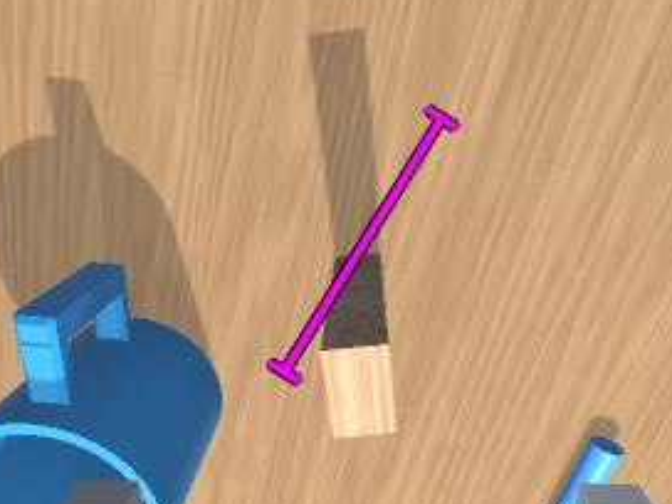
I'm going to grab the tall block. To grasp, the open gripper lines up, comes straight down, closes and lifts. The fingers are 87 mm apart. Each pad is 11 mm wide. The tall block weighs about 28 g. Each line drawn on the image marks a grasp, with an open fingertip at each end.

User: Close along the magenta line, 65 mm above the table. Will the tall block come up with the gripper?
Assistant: No
